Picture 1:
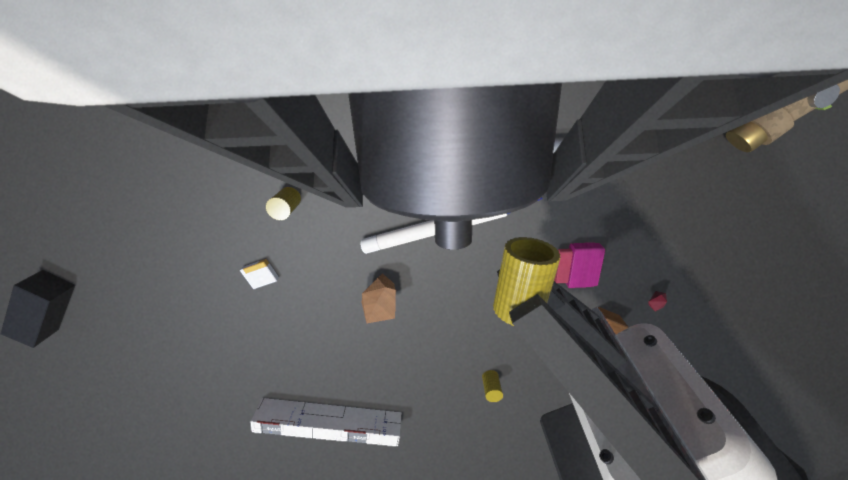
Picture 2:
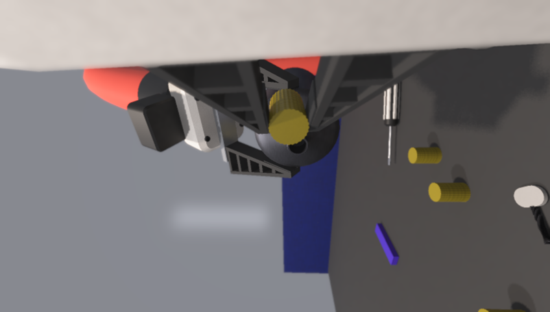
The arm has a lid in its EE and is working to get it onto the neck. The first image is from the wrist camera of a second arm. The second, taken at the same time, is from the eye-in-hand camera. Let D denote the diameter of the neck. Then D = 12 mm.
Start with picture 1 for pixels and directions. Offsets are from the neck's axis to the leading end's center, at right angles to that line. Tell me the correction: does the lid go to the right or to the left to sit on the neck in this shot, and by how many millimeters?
To the left, 24 millimeters

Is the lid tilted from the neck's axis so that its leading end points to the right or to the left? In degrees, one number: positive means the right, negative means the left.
5.9

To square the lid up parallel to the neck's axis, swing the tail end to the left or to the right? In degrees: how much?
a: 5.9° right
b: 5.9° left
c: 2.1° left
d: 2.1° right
a
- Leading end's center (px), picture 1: (532, 250)
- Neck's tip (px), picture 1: (453, 241)
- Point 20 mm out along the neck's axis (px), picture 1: (453, 291)
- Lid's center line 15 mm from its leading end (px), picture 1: (522, 289)
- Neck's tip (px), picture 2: (297, 146)
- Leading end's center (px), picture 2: (286, 105)
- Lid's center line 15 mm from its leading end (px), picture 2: (287, 118)
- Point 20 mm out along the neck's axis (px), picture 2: (299, 165)
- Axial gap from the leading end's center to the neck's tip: 1 mm
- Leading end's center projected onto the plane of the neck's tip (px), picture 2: (286, 104)
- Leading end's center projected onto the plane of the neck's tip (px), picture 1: (532, 247)

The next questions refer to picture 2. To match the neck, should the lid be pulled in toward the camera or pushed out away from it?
Pushed out

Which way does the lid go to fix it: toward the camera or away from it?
Away from the camera, 24 mm.

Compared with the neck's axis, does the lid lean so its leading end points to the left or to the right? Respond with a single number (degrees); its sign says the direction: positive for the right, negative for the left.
-2.5

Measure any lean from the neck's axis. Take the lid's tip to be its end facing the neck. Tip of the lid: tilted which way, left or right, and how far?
2.5° to the left

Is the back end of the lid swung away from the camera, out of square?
Yes

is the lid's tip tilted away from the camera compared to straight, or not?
no
